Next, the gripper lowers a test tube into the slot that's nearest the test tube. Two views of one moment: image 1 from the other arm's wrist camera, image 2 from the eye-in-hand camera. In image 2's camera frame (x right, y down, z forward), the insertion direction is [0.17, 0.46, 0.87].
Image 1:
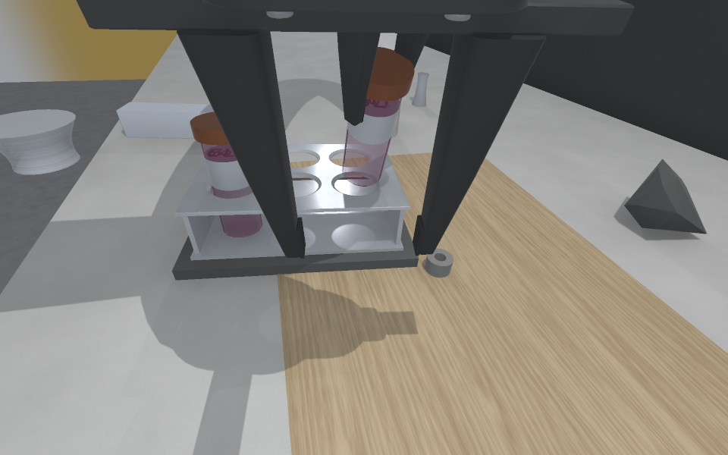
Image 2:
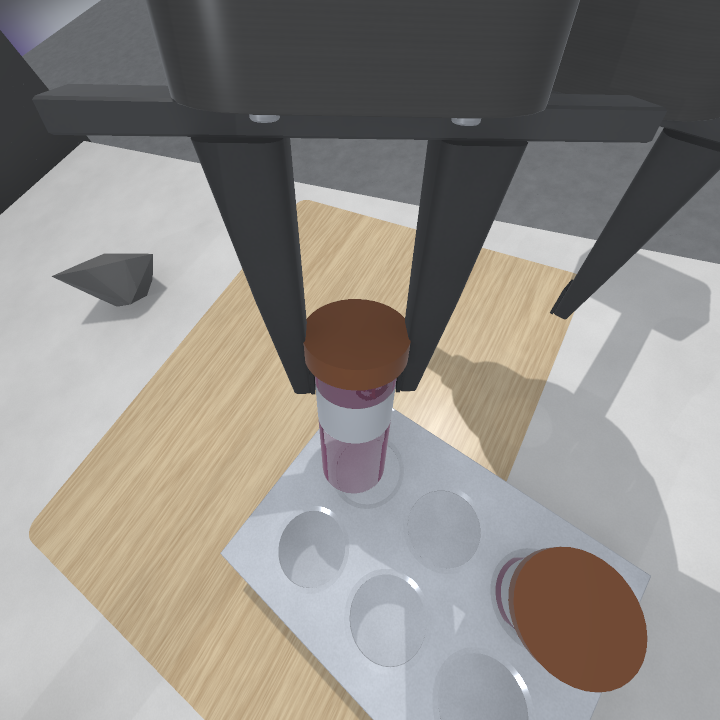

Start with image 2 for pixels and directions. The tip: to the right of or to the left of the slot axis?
Left
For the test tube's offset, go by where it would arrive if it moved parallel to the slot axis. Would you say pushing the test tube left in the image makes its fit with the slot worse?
Yes
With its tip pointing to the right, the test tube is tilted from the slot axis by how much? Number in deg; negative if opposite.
-10
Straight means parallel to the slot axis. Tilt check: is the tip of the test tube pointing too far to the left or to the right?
left
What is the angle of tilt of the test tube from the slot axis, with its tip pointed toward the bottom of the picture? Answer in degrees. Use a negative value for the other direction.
18
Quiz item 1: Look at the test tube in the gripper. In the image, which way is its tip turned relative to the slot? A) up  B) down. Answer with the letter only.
B
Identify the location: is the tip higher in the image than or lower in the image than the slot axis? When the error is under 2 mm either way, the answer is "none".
none
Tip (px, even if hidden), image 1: (361, 171)
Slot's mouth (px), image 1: (355, 182)
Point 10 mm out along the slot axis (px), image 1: (356, 169)
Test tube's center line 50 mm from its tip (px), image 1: (373, 112)
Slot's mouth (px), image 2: (366, 469)
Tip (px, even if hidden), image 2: (353, 465)
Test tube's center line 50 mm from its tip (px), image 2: (355, 391)
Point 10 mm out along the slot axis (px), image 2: (363, 464)
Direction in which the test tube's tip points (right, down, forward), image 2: [-0.02, 0.71, 0.70]
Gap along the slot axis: 7.1 mm
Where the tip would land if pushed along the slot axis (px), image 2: (356, 468)
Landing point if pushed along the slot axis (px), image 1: (361, 181)
